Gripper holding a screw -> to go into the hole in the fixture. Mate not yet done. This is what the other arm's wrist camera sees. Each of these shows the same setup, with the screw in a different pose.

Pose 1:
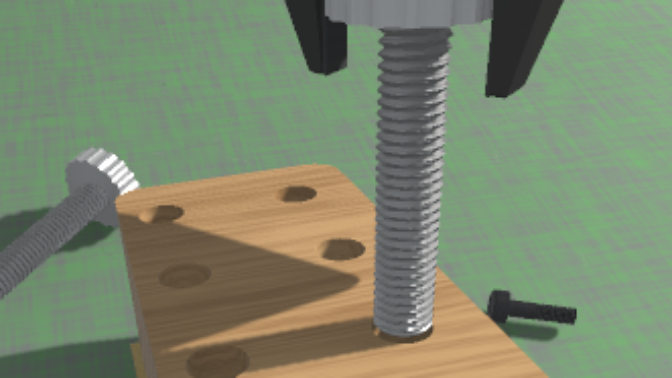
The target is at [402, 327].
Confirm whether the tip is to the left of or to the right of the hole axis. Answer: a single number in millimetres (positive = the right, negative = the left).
0.0
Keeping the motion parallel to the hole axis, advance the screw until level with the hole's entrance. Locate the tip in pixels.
[402, 327]

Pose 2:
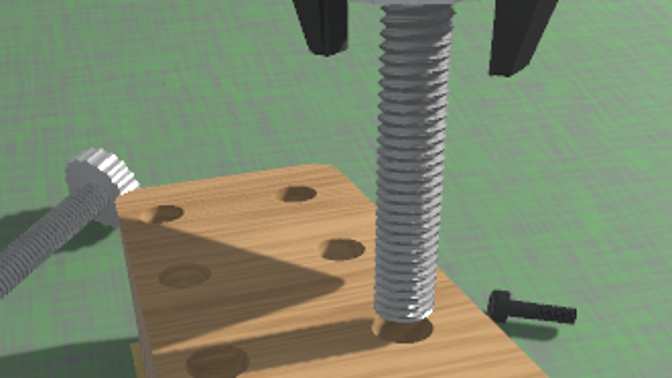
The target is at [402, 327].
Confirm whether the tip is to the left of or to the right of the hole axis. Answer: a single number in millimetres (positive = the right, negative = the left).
0.0
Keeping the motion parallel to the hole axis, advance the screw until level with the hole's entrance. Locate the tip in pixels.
[402, 327]

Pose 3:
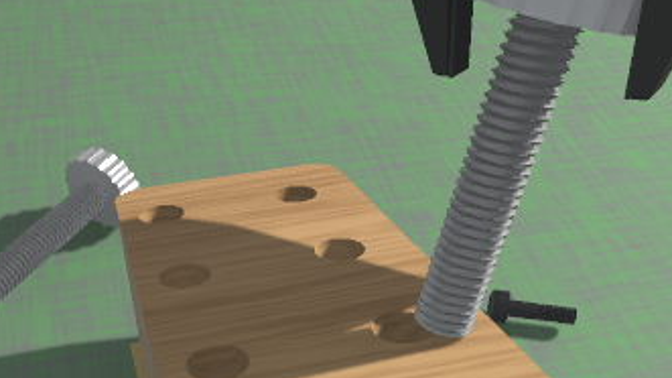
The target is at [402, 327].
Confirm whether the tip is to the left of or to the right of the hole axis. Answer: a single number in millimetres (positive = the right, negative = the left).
7.6
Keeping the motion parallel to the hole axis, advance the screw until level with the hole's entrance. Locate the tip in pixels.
[441, 330]

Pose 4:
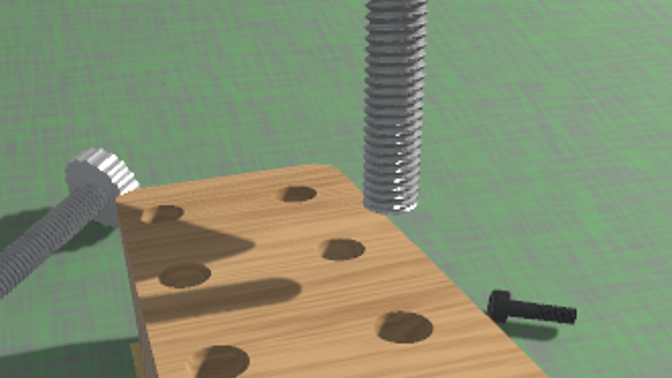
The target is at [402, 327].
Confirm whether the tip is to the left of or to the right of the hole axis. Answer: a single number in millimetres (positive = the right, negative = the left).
-3.5
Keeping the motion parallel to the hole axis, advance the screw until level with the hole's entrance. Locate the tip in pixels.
[387, 272]

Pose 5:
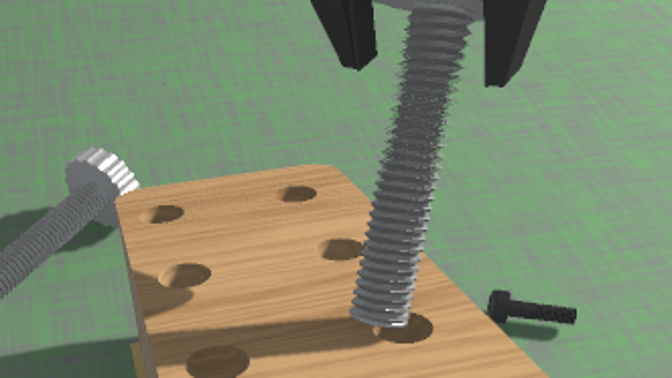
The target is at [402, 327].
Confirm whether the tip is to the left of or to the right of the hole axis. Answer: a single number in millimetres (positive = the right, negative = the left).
-4.8
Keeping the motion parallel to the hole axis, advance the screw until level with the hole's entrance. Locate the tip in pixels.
[377, 328]

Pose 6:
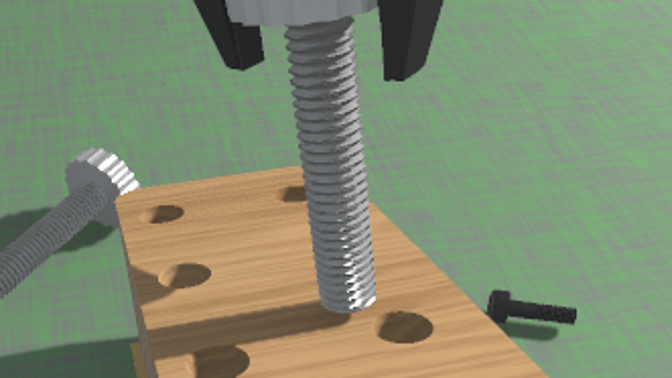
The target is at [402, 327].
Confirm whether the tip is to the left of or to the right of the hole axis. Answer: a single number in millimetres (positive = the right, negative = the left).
-11.0
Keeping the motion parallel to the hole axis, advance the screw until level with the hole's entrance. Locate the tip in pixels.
[348, 310]

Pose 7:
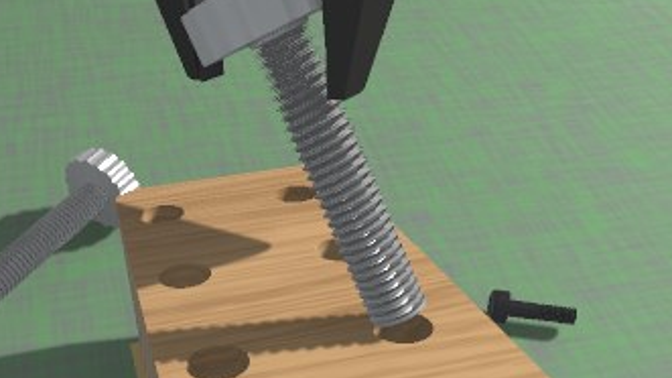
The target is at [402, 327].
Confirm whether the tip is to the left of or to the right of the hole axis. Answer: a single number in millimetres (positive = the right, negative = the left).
-0.8
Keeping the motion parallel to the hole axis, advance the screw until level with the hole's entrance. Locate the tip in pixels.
[398, 323]

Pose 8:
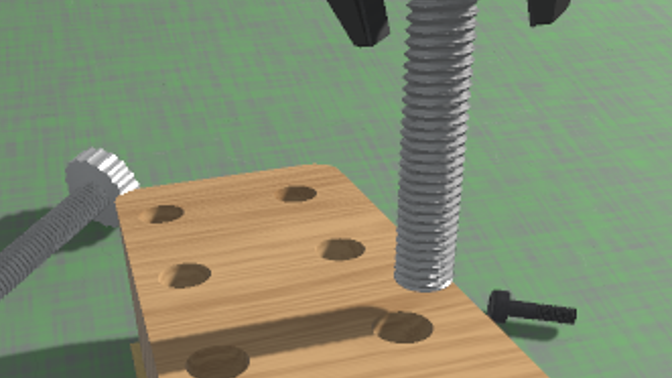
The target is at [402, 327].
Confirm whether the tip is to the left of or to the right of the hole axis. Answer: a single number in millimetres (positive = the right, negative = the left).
3.5
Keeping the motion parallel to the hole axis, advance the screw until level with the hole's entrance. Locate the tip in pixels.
[421, 310]
